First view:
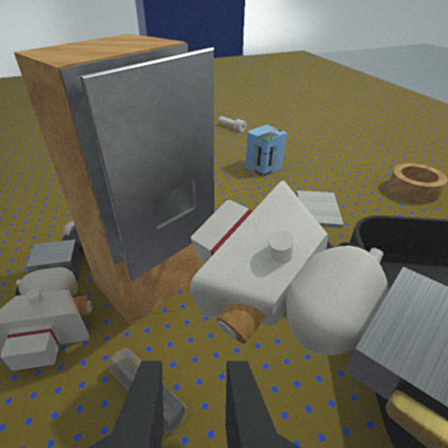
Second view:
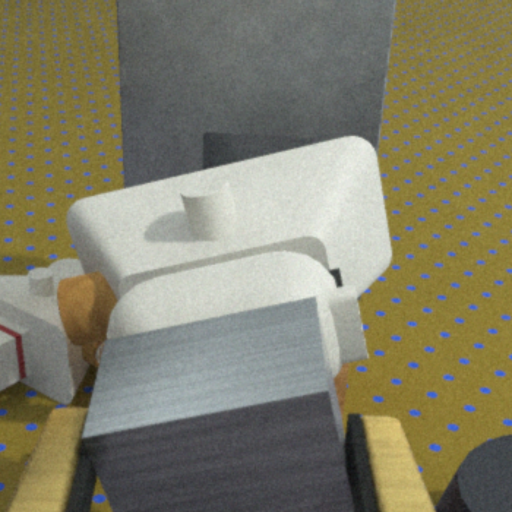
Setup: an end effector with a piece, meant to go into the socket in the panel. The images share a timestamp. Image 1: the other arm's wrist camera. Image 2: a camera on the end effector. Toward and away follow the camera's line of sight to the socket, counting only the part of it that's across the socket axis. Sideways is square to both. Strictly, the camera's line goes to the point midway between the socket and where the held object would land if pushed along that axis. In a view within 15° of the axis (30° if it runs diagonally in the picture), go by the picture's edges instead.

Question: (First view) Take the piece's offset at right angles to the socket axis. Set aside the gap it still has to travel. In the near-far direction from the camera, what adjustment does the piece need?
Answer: Move it farther from the camera.
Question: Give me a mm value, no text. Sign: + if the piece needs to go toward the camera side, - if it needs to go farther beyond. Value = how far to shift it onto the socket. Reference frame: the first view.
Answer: -5.1
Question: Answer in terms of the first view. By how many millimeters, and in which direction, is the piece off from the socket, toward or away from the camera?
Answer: 5.1 mm toward the camera
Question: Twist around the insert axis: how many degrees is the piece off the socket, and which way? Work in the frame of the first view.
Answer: 15°, counterclockwise
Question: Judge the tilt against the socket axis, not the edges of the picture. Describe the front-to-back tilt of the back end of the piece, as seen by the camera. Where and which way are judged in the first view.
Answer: Leaning away from the camera
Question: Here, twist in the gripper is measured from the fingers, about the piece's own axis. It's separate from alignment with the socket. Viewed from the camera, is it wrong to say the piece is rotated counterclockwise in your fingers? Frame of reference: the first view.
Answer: No
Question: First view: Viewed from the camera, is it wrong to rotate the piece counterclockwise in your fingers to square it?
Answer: Yes
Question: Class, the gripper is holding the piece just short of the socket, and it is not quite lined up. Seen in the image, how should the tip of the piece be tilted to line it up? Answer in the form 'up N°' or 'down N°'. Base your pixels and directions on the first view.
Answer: up 3°
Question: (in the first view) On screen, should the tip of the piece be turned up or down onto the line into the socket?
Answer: up
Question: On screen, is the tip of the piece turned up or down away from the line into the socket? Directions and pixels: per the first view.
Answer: down
